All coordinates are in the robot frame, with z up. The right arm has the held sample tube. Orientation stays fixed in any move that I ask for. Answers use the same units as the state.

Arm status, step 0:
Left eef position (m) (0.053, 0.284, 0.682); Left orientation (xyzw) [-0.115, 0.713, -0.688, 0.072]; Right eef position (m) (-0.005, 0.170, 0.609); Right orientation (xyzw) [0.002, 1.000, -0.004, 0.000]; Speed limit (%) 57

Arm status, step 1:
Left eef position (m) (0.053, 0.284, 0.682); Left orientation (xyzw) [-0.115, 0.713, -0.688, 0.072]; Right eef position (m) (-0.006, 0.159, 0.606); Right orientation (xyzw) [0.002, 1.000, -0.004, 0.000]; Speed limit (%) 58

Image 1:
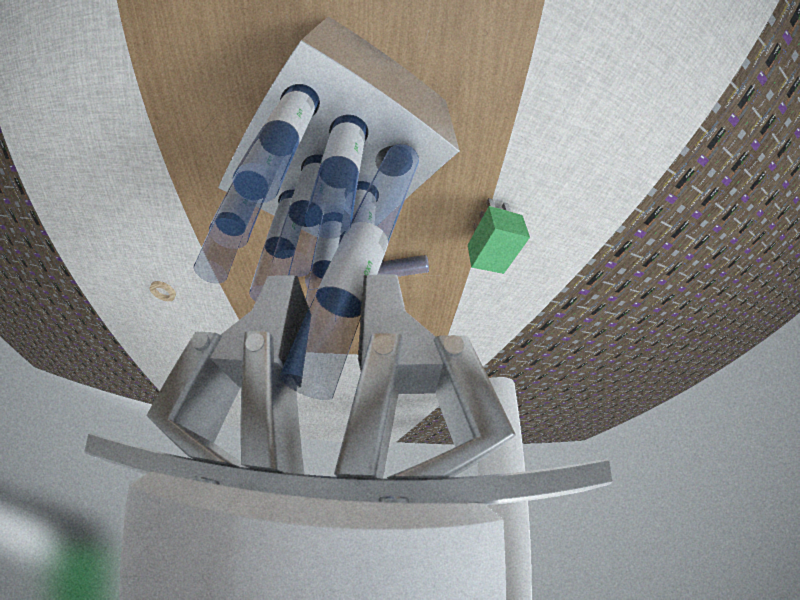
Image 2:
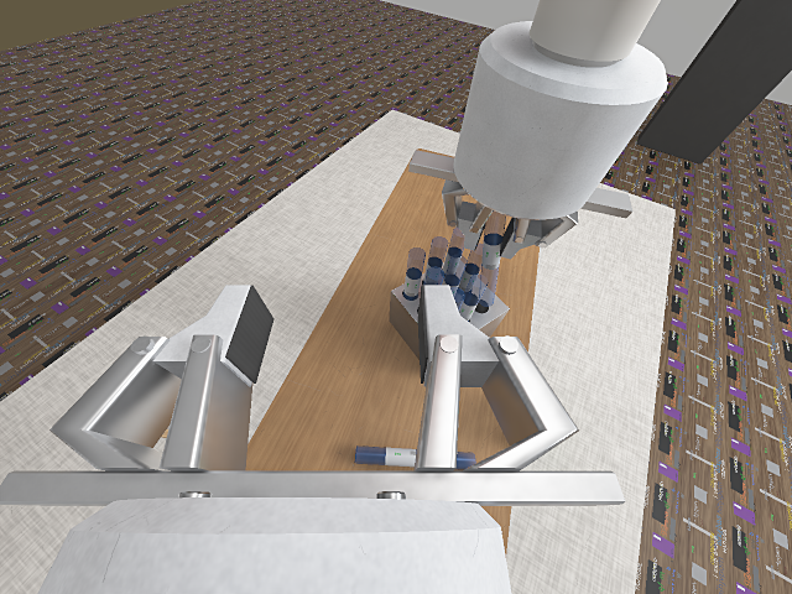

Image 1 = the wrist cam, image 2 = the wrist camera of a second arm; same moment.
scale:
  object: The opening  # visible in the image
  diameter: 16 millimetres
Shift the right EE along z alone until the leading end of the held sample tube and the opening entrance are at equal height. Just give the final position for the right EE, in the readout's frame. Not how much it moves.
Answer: (-0.006, 0.159, 0.602)

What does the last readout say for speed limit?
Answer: 58%

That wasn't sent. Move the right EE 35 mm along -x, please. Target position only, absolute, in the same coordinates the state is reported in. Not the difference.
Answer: (-0.041, 0.159, 0.606)
